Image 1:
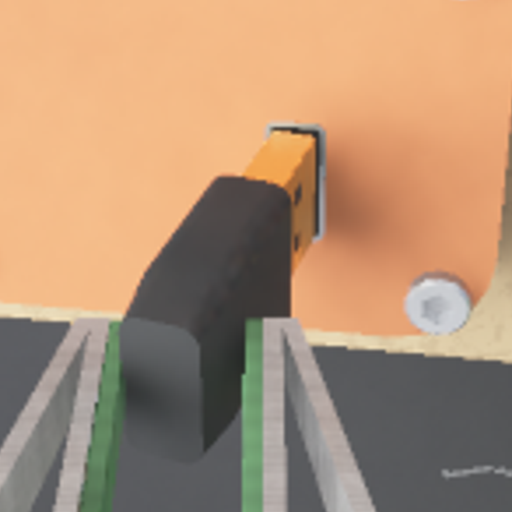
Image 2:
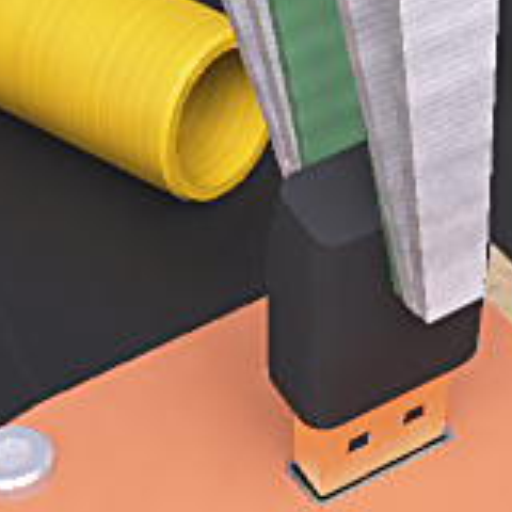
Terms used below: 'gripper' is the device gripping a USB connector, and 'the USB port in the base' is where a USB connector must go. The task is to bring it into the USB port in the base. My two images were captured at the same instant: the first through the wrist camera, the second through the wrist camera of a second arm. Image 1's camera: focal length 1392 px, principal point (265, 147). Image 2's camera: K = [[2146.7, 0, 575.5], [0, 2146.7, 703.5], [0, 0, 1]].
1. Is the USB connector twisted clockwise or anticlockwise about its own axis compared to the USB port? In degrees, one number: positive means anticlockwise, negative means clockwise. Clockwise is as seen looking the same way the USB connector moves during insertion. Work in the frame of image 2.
0.0
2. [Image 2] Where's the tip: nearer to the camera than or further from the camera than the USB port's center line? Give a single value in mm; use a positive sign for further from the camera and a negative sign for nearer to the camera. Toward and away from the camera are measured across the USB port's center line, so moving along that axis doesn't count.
0.0
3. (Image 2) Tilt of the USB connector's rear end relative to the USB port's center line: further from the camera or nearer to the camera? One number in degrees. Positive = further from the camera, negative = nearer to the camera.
-9.9
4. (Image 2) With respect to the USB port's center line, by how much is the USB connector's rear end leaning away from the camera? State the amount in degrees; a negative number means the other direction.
-9.9
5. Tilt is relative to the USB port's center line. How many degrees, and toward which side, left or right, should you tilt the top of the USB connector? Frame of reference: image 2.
5.3 degrees, left
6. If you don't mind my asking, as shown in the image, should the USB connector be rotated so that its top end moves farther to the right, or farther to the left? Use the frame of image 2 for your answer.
Its top end should move 5.3° farther to the left.
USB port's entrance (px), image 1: (294, 182)
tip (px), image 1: (294, 185)
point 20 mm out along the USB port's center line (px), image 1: (266, 299)
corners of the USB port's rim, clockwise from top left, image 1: (270, 125), (320, 129), (318, 237), (269, 233)
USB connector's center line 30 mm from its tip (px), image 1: (178, 365)
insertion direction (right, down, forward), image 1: [0.14, -0.49, 0.86]
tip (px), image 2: (368, 446)
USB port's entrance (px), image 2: (369, 451)
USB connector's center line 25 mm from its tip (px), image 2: (379, 257)
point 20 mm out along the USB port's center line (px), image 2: (348, 271)
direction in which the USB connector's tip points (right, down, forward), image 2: [-0.12, 0.44, 0.89]
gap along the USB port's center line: 0.6 mm
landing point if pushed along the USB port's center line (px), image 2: (369, 451)
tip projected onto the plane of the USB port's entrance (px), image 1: (294, 182)
